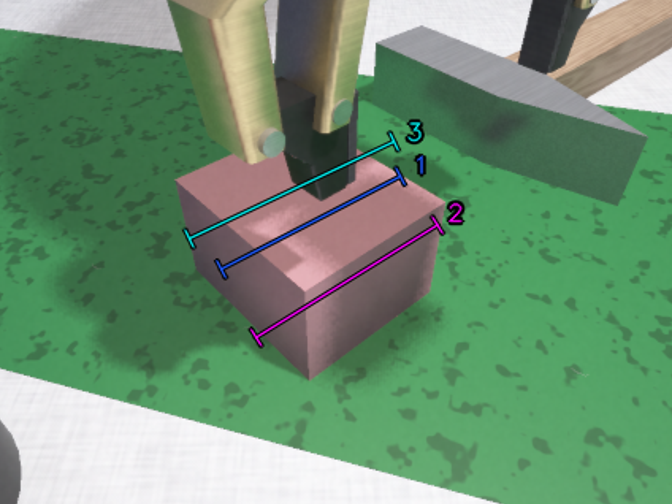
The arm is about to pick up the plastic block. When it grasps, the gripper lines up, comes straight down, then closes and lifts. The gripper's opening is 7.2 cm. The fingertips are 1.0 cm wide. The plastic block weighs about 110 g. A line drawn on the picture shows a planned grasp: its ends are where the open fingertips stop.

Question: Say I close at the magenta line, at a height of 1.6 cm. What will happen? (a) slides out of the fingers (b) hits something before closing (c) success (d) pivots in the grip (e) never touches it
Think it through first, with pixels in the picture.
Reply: Open fingertips: (256, 337) and (437, 225)
Way in: clear.
The fingers overlap it by 2.1 cm from their tips.
Width at the pads: 5.1 cm
Once gripped, the pads press on it head-on.
Weight: about 110 g
Center of mass: (308, 238), 2.0 cm horizontally from the middle of where it's gripped
The pads can hold that.
Answer: c
